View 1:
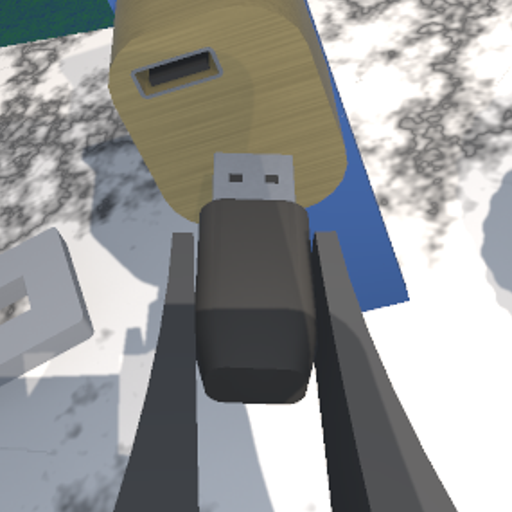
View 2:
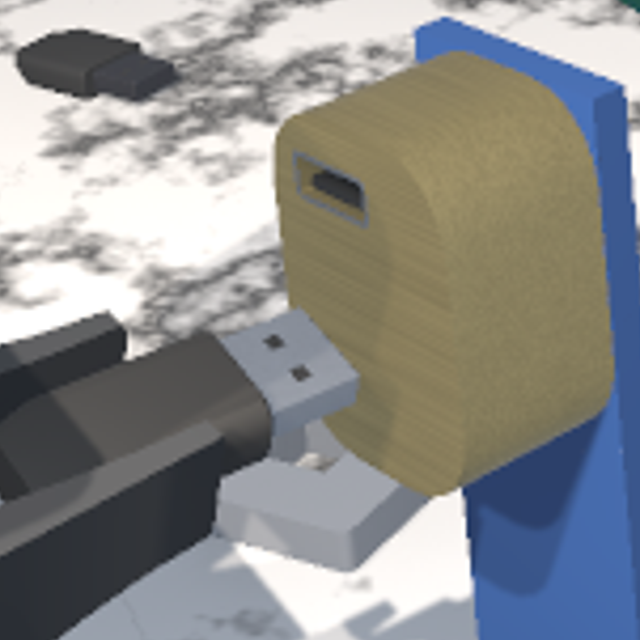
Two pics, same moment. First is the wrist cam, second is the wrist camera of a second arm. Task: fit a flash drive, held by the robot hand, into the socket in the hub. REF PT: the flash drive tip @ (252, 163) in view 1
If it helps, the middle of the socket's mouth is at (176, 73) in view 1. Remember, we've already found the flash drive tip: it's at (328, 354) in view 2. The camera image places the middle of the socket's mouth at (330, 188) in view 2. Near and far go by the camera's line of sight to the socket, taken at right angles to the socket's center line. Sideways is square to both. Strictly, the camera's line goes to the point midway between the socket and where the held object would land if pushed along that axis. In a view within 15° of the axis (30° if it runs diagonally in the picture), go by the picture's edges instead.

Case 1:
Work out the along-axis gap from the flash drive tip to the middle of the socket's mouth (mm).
7.3 mm

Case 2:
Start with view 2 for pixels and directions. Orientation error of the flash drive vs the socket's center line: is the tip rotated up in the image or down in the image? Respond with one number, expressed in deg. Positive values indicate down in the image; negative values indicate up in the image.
2

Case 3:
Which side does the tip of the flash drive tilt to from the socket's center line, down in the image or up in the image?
Down

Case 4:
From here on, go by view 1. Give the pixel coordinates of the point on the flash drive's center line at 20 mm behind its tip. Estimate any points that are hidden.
(254, 263)

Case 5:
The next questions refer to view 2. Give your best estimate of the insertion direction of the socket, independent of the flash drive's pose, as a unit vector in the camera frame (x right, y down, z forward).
[0.76, -0.26, 0.59]

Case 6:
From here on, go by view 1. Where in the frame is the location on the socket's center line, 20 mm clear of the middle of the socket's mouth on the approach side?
(176, 161)

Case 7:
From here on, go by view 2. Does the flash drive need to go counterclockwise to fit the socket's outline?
Yes

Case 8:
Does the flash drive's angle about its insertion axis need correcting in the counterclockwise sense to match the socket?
Yes.

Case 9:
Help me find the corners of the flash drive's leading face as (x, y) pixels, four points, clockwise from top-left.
(301, 305), (361, 374), (356, 403), (297, 334)

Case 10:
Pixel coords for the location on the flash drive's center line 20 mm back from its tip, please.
(172, 419)

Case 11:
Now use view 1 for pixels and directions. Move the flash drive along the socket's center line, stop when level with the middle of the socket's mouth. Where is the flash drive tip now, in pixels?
(249, 132)

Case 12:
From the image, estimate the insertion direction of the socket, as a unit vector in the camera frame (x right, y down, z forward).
[-0.01, -0.59, 0.80]

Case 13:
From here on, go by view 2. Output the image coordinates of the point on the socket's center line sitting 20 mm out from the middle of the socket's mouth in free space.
(182, 253)

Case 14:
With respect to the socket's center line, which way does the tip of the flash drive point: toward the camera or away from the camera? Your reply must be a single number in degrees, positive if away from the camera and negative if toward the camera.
-2

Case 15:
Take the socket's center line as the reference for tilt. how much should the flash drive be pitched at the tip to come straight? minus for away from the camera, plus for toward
-2°

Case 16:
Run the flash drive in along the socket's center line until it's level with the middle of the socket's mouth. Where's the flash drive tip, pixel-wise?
(380, 329)

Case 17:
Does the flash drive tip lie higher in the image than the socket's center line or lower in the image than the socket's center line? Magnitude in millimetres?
Lower, 16.5 mm

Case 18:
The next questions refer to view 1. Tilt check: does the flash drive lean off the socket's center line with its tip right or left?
Right

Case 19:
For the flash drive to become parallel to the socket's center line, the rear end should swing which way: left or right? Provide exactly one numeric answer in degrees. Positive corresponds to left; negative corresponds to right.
-3
